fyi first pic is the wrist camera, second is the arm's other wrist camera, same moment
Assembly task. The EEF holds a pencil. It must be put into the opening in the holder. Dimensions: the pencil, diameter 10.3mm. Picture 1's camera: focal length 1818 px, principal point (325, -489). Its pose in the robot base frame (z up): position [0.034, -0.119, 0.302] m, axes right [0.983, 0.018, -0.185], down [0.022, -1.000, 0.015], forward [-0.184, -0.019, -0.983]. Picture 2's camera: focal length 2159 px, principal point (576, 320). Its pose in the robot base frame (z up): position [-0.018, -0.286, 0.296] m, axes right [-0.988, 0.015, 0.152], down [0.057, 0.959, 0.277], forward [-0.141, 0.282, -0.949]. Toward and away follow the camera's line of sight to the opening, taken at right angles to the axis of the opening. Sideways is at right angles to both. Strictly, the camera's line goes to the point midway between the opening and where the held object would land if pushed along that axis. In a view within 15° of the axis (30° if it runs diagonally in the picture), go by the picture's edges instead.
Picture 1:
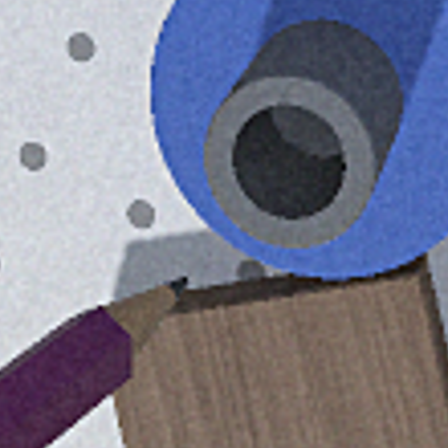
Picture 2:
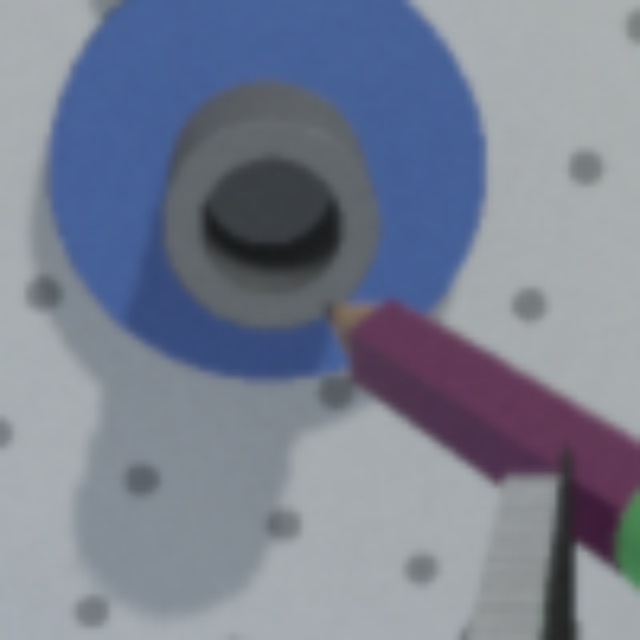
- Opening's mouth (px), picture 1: (288, 161)
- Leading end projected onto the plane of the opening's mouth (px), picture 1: (255, 165)
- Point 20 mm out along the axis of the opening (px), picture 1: (259, 214)

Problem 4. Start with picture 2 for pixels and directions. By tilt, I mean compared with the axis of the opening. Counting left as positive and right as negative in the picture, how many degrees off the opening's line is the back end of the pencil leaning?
-16.8°
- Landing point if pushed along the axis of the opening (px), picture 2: (313, 217)
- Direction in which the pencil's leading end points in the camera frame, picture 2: [-0.43, -0.22, 0.88]
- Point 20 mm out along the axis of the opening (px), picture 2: (275, 268)
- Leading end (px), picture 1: (185, 281)

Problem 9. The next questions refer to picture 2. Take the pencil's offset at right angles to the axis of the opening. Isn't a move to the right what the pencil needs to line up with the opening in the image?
No

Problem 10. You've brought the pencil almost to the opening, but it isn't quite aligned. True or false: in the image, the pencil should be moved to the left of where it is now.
True
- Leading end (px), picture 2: (327, 307)

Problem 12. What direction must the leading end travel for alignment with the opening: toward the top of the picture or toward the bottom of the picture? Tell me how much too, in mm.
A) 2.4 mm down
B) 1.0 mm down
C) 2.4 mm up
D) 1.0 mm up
B

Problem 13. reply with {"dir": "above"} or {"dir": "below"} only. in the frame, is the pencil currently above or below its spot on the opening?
{"dir": "above"}

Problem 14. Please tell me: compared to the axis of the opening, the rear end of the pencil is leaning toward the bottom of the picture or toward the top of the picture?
Up

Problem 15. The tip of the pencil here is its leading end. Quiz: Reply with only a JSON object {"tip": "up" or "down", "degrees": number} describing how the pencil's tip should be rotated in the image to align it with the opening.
{"tip": "up", "degrees": 2.0}
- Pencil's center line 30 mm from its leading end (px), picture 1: (46, 389)
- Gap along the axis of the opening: 40.8 mm
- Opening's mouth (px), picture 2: (271, 227)

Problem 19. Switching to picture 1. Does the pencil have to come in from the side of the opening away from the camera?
Yes
